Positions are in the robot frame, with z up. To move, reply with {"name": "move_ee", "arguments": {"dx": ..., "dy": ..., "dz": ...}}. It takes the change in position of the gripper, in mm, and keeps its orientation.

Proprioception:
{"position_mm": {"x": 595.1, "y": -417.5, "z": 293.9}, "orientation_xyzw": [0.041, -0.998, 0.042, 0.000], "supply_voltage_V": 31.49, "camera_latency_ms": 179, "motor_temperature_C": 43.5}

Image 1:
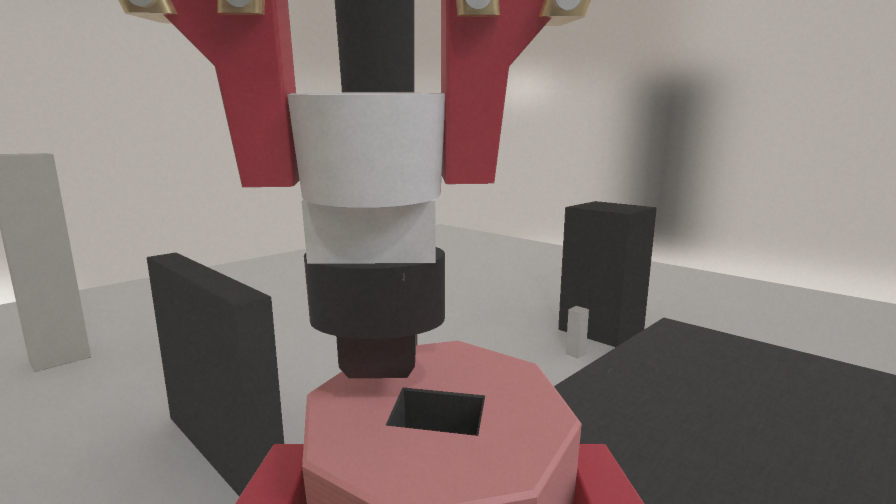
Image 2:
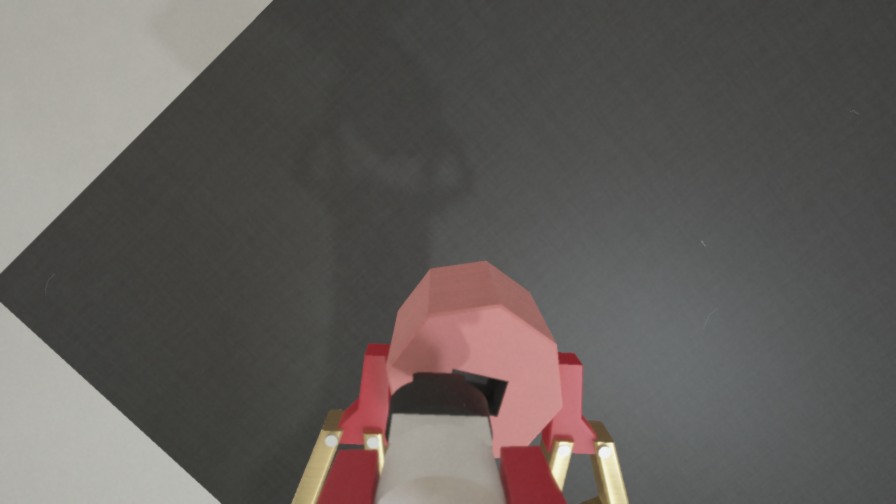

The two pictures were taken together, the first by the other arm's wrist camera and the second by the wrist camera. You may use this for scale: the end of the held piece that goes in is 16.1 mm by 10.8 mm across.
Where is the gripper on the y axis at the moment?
-417.5

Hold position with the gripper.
{"name": "move_ee", "arguments": {"dx": 0.0, "dy": 0.0, "dz": 0.0}}
